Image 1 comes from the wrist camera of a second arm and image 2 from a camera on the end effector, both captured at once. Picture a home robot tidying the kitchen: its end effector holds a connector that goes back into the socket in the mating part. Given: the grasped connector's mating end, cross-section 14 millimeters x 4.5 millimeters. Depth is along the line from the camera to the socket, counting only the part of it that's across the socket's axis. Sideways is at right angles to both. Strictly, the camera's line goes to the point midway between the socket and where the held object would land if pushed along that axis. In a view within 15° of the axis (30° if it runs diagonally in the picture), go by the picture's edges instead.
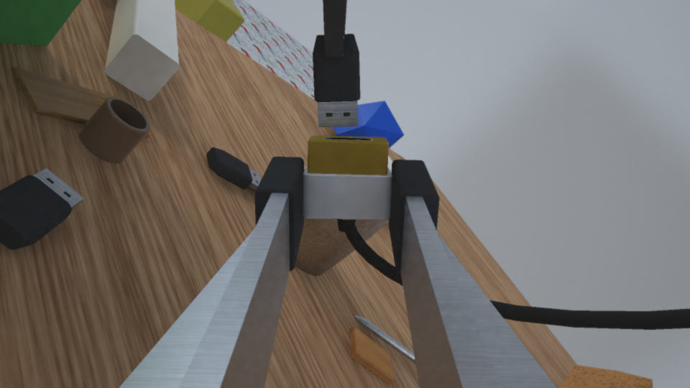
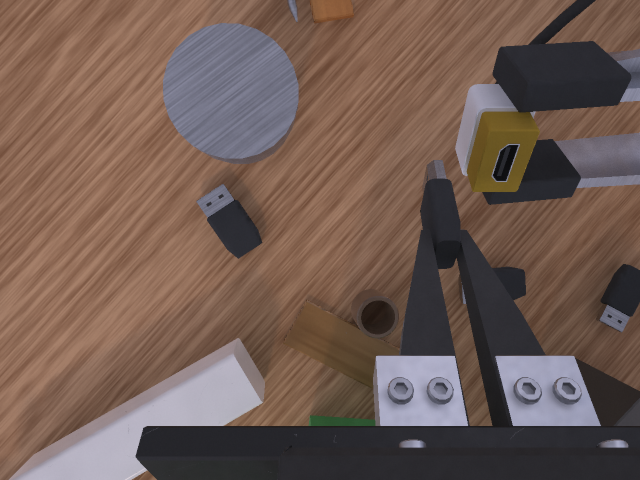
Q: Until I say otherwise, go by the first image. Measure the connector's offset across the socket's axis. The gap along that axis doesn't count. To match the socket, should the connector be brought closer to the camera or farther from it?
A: Closer

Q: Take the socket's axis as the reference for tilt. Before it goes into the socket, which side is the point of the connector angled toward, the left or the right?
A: It's angled toward the right.

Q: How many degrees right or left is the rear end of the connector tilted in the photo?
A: 3.1° left.

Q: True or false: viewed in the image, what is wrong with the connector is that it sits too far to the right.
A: False

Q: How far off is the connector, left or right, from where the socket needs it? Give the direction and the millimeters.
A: 3.4 mm left
